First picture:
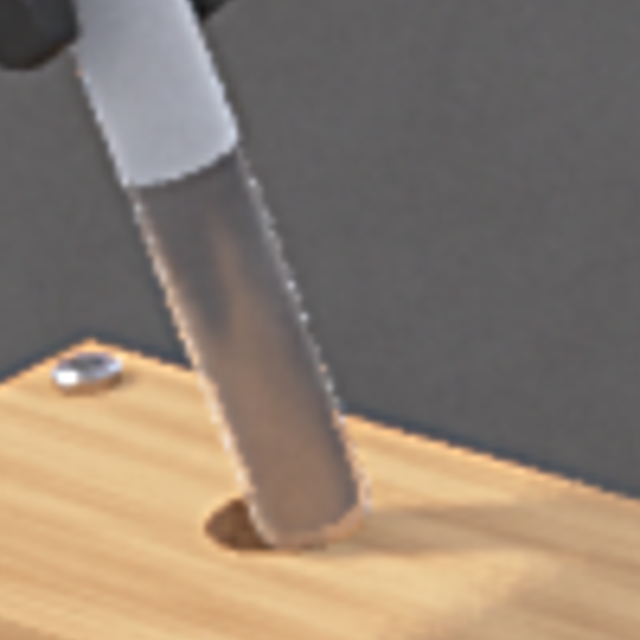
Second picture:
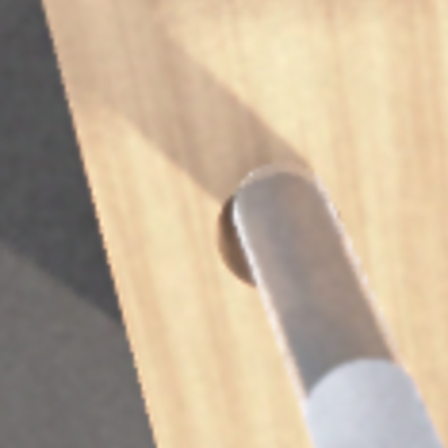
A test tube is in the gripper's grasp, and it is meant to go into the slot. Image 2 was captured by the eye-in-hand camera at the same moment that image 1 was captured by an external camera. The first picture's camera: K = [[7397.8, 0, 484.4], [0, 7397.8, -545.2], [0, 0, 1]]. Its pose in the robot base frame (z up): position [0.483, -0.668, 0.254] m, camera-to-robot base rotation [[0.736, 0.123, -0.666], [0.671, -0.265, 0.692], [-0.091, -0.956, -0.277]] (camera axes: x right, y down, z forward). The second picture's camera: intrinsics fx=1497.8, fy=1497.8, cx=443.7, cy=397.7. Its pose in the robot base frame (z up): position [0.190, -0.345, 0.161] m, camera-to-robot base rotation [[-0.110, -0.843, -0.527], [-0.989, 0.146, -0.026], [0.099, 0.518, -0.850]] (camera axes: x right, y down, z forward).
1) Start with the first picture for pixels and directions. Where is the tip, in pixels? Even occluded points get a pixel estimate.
(318, 521)

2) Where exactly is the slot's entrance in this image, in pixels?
(286, 520)

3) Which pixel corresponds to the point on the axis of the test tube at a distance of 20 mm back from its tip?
(224, 273)

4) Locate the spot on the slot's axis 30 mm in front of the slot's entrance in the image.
(243, 124)

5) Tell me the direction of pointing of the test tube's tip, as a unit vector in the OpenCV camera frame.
[0.32, 0.90, 0.29]

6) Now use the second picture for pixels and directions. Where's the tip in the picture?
(278, 200)

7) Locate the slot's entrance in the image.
(280, 235)

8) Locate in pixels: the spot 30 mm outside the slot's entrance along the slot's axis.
(282, 411)

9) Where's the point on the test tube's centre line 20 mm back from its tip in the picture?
(331, 331)

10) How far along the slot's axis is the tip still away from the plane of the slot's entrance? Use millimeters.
1.1 mm

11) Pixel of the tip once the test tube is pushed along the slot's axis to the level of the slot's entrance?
(278, 195)

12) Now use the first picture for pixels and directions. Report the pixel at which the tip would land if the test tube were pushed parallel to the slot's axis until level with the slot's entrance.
(320, 534)

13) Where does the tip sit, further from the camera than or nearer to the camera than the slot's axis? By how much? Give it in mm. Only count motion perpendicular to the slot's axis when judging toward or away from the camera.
3.2 mm nearer

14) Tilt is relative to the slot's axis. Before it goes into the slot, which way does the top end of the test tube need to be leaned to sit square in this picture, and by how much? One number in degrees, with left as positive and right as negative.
-14°

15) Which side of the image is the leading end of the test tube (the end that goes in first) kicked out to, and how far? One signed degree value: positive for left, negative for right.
-14°

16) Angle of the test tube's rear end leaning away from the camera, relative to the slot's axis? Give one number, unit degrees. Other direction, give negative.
-1

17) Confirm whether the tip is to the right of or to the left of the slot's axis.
Right
